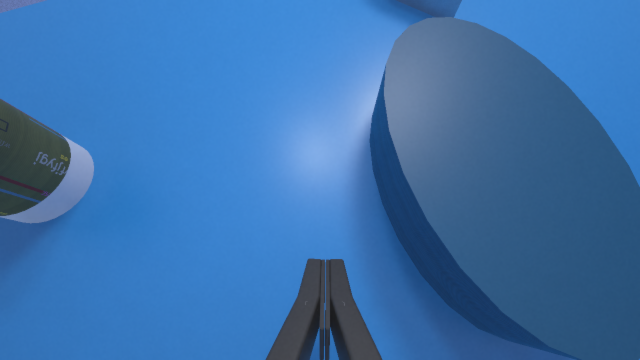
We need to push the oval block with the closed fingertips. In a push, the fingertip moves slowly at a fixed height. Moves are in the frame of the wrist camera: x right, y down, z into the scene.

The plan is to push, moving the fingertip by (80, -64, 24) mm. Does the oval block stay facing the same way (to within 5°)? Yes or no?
No

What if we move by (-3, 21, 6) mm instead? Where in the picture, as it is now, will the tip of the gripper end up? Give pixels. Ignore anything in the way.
(316, 322)

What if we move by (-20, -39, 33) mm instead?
(282, 171)
